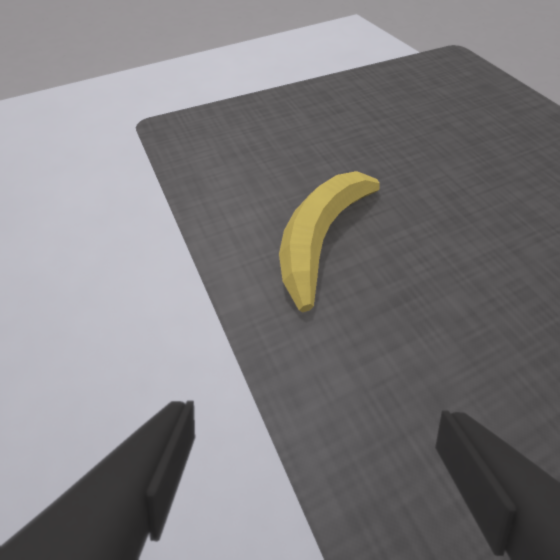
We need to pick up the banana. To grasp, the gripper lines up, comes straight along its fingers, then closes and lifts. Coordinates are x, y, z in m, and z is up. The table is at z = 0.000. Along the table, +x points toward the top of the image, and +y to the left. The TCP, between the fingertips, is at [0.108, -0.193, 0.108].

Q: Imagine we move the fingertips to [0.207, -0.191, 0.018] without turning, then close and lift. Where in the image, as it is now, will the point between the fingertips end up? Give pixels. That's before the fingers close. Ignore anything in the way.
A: [288, 288]

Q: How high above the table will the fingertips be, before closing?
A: 0.018 m

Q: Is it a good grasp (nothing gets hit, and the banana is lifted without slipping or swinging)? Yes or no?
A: No

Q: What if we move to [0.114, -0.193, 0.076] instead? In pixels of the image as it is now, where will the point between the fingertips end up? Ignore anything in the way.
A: [305, 428]

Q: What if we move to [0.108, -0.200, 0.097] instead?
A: [335, 433]

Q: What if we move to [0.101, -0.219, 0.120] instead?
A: [439, 445]
